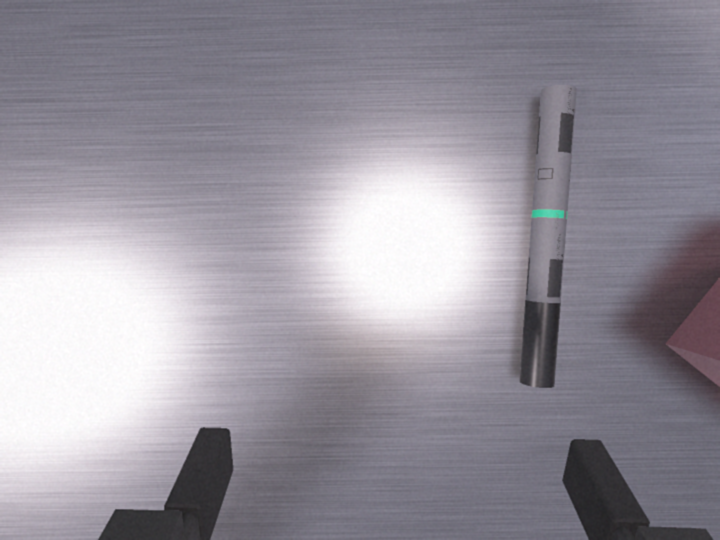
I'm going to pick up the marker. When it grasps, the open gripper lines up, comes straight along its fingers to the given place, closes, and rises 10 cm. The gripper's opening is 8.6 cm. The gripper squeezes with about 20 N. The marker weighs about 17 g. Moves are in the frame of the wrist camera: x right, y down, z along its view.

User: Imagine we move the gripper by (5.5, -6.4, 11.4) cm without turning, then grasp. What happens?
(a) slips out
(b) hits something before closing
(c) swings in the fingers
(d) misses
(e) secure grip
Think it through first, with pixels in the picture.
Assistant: Open fingertips: (406, 234) and (586, 239)
Their height above the table: 0.9 cm
Way in: clear.
The fingers overlap it by 1.0 cm from their tips.
Width at the pads: 1.5 cm
Once gripped, the pads press on it about 5° from head-on.
Weight: about 17 g
Center of mass: (547, 239)
The pads can hold that.
Answer: e
